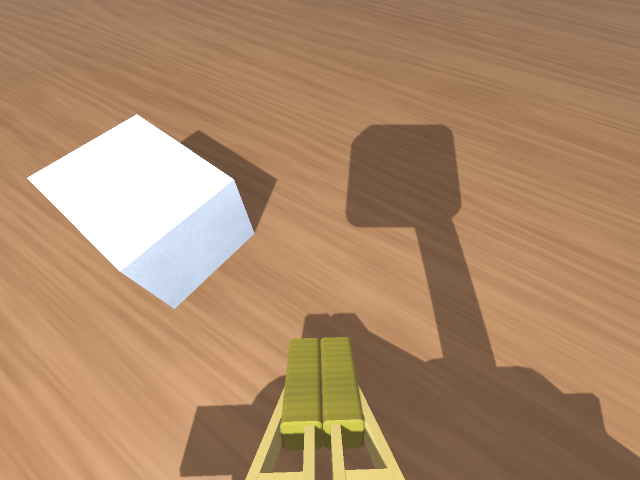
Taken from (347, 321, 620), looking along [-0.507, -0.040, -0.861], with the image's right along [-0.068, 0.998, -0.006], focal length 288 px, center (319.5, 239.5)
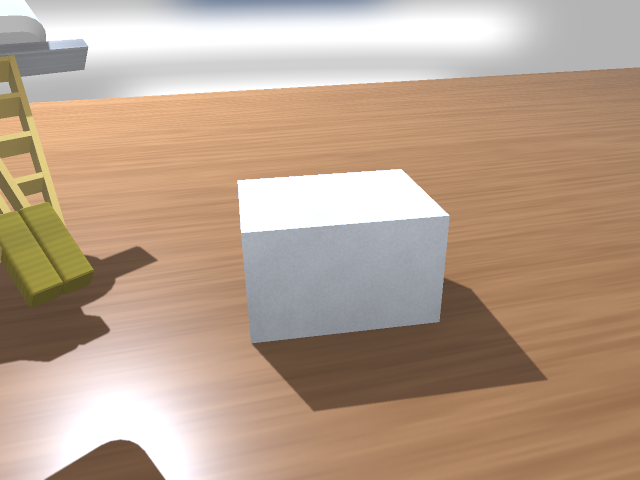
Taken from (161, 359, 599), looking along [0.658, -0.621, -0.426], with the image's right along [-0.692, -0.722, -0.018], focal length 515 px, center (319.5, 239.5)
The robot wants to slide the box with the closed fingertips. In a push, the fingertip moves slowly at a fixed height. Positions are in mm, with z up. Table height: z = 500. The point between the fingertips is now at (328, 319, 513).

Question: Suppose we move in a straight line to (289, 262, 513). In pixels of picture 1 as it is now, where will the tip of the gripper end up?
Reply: (195, 243)

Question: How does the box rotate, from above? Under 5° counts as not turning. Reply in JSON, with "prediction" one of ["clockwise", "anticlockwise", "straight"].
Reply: {"prediction": "straight"}
